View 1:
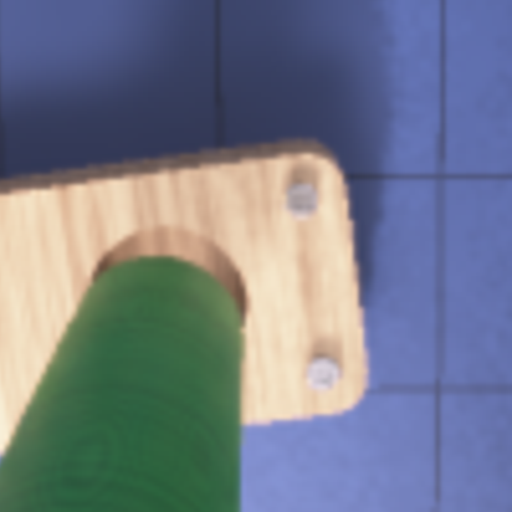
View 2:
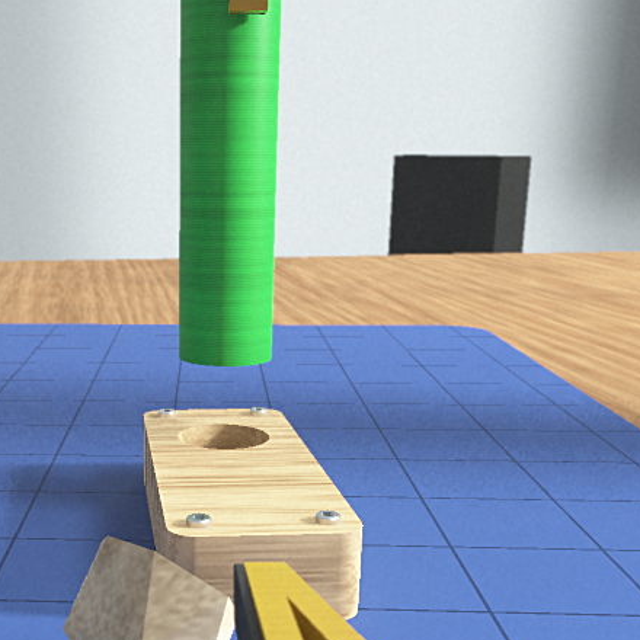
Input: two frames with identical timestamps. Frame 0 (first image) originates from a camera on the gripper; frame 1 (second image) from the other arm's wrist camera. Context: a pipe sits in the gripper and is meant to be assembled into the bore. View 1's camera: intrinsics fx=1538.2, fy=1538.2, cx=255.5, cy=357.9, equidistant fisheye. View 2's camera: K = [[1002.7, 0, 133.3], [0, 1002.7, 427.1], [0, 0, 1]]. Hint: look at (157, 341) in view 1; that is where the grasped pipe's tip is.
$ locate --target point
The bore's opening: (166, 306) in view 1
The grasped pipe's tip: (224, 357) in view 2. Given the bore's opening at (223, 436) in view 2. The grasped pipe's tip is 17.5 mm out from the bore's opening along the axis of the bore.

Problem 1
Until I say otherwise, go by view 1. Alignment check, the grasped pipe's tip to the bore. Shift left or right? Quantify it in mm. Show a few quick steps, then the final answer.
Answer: Tip at (157, 341), bore at (166, 306)
Gap along the axis ≈ 17.5 mm
Pushed straight in, it lands at (167, 306)
Its miss has a component of 0.4 px right
Scale that way ≈ 8.13 px/mm
Offset = 0.4 / 8.13 = 0.0 mm
Answer: 0.0 mm
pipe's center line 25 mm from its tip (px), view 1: (140, 405)
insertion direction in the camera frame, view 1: [0.01, -0.26, 0.97]
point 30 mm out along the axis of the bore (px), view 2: (225, 298)
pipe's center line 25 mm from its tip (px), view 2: (226, 238)
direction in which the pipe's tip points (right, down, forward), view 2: [0.01, 0.97, 0.26]
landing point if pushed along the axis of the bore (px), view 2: (223, 436)
